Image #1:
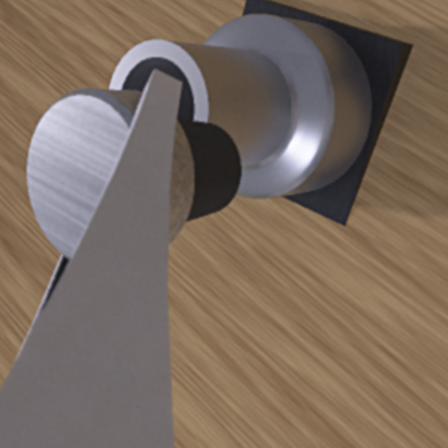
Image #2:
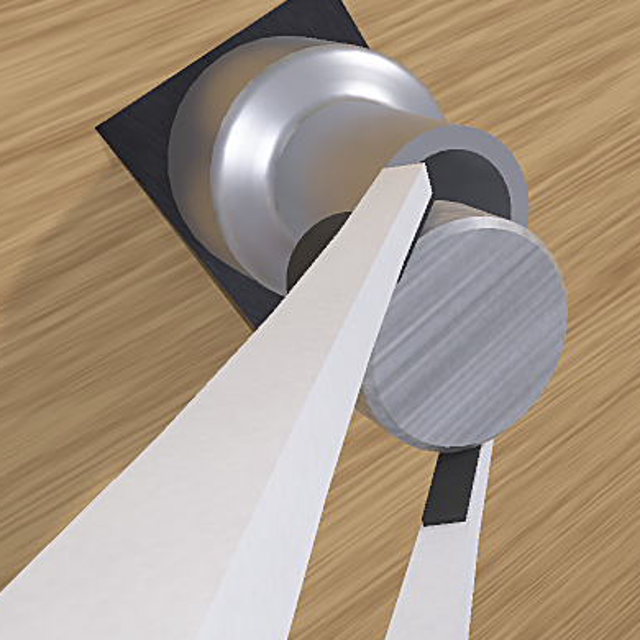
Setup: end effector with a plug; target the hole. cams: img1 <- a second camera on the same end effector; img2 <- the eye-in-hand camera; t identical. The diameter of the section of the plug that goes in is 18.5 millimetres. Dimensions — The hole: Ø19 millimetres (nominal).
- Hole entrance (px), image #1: (155, 107)
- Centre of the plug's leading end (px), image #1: (204, 168)
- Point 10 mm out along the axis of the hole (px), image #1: (117, 107)
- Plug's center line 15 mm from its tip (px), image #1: (145, 173)
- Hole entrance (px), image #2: (453, 219)
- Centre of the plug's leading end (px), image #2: (348, 275)
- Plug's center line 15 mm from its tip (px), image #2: (410, 306)
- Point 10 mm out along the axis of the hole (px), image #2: (494, 234)
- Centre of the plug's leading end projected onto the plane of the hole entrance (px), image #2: (334, 268)
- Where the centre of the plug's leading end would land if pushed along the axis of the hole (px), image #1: (217, 166)

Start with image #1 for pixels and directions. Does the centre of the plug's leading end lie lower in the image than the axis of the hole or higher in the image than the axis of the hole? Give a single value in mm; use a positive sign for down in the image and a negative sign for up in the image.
11.3

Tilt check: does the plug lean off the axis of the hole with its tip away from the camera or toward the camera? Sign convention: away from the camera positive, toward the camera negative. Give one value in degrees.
0

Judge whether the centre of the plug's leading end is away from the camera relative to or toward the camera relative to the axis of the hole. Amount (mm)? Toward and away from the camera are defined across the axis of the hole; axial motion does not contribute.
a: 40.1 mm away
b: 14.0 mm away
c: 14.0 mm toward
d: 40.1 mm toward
c

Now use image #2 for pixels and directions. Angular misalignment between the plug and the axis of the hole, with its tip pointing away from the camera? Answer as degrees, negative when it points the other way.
-1
